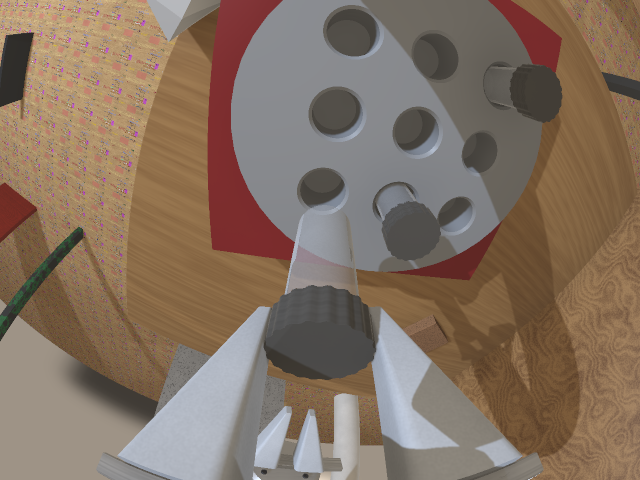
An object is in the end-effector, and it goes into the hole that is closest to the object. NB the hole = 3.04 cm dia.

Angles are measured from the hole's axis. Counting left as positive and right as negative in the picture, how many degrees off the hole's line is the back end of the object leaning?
2°

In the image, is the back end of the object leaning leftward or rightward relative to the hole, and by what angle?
Leftward, 2°

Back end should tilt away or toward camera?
away

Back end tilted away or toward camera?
toward
